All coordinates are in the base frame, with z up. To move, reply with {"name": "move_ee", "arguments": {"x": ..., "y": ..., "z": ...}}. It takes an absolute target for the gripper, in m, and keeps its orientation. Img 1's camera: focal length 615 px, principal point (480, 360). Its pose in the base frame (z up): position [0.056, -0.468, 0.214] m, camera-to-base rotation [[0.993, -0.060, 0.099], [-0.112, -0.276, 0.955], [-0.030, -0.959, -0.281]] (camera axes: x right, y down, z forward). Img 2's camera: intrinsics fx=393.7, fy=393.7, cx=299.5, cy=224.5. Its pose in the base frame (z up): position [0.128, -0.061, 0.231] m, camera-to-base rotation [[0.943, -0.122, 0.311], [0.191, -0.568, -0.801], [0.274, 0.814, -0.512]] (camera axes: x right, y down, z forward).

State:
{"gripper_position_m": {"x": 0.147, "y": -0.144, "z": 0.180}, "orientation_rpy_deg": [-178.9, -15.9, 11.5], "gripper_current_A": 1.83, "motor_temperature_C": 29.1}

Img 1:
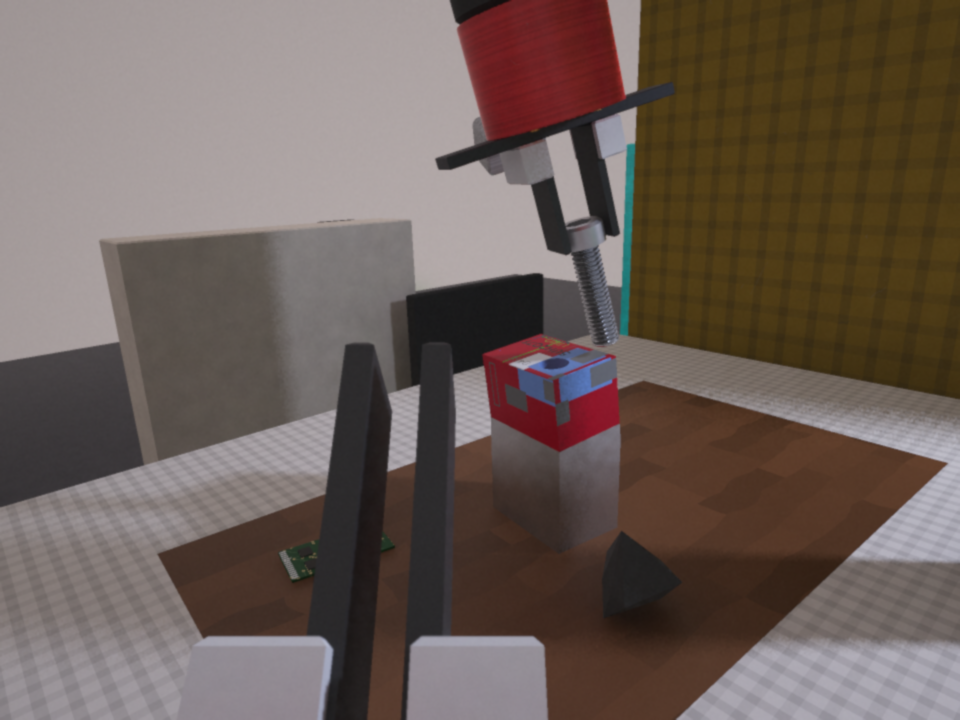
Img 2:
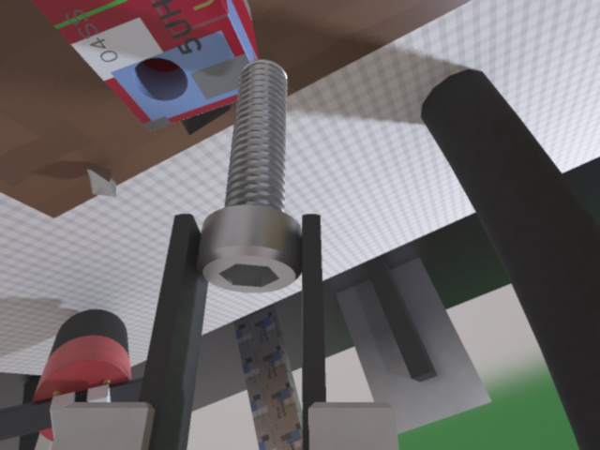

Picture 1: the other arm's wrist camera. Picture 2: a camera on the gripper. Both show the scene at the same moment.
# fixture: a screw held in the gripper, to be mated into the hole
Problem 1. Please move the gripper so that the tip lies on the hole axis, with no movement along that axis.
{"name": "move_ee", "arguments": {"x": 0.115, "y": -0.151, "z": 0.176}}
